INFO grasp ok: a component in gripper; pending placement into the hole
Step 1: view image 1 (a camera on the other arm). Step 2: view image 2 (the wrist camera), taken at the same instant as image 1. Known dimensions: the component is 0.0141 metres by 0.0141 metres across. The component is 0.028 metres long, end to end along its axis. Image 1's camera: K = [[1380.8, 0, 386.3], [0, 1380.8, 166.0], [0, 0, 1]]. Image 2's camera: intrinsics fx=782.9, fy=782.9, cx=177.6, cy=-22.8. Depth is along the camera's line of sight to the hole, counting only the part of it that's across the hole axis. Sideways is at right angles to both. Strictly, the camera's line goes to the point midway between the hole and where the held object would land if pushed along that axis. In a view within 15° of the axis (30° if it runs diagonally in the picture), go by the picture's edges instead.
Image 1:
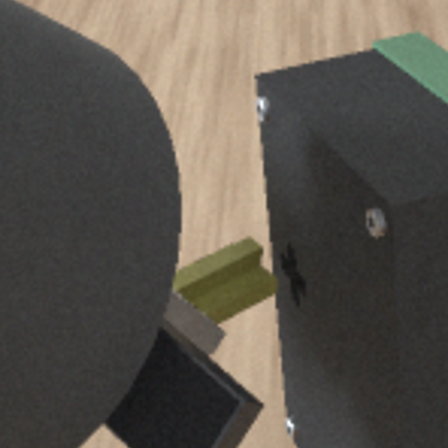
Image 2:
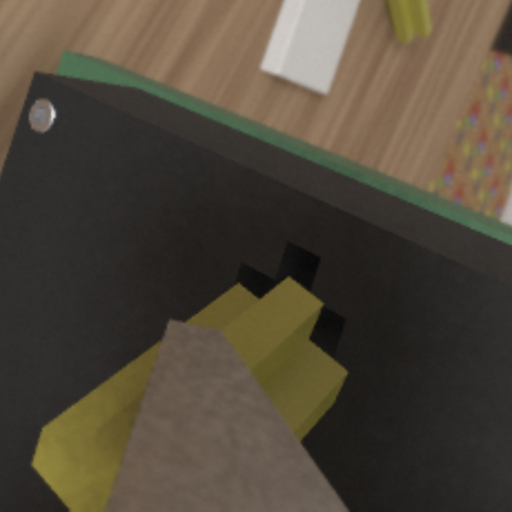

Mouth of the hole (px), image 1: [293, 275]
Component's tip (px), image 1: [254, 268]
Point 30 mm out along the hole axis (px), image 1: [156, 313]
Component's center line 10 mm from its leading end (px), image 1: [216, 287]
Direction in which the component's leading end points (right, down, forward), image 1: [0.71, -0.34, 0.62]
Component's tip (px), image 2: [284, 340]
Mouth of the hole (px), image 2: [285, 307]
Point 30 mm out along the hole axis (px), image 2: [131, 351]
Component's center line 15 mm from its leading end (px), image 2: [199, 419]
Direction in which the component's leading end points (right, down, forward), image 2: [0.62, -0.11, 0.77]
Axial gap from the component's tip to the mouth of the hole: 8.5 mm
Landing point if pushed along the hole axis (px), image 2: [317, 328]
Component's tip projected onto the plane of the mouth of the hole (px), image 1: [292, 257]
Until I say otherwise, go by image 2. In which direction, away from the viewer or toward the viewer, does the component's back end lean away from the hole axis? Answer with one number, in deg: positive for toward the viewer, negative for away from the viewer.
-13
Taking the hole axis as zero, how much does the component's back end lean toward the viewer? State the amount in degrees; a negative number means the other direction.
-13
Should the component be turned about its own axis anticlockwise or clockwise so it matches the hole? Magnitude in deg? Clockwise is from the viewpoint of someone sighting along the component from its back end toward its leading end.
Anticlockwise, 12°
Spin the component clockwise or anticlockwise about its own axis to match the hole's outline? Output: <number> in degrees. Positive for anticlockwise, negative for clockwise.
12
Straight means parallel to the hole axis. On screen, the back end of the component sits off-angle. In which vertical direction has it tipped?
Down
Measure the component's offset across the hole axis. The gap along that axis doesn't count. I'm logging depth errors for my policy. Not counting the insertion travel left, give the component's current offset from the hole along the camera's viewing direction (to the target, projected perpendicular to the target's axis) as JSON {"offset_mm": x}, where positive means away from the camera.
{"offset_mm": -3.1}
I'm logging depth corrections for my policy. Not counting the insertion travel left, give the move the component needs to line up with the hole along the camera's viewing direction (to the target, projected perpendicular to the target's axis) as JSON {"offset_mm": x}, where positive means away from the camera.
{"offset_mm": 3.1}
